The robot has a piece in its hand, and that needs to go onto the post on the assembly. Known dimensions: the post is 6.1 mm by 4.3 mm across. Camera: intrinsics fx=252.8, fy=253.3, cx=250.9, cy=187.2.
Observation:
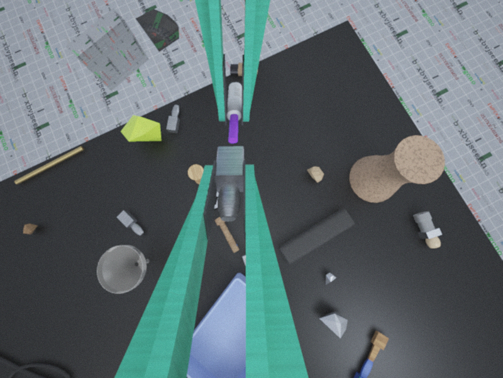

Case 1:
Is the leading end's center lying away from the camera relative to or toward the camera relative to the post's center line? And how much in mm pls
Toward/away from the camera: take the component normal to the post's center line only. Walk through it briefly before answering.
Leading end at (231, 154), post at (233, 140)
Gap along the axis ≈ 18.5 mm
Pushed straight on, it lands at (232, 136)
Its miss has a component of 4.5 px toward the camera
Scale that way ≈ 1.22 px/mm
Offset = 4.5 / 1.22 = 3.7 mm
Answer: 3.7 mm toward
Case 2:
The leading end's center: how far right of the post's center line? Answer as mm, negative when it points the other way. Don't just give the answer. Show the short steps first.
Leading end at (231, 154), post at (233, 140)
Gap along the axis ≈ 18.5 mm
Pushed straight on, it lands at (232, 136)
Its miss has a component of 1.0 px left
Scale that way ≈ 1.52 px/mm
Offset = 1.0 / 1.52 = 0.7 mm
Answer: -0.7
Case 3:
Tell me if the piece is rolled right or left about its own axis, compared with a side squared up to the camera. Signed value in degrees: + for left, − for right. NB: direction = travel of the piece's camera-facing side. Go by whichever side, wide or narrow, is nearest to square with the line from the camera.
6
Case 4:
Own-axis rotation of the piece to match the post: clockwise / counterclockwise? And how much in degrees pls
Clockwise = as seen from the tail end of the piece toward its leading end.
3° counterclockwise
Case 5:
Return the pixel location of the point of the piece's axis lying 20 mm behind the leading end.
(230, 178)
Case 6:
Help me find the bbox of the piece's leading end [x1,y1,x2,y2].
[217, 145, 244, 163]
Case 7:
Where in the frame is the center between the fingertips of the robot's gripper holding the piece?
(230, 171)
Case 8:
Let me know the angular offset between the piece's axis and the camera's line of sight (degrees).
41
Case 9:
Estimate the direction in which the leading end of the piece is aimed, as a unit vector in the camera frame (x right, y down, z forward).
[-0.02, -0.75, 0.66]
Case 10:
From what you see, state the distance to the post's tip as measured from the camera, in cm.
17.2 cm
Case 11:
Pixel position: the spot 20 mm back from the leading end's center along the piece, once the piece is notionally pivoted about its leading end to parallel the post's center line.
(230, 178)
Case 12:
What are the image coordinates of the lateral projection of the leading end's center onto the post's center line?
(232, 159)
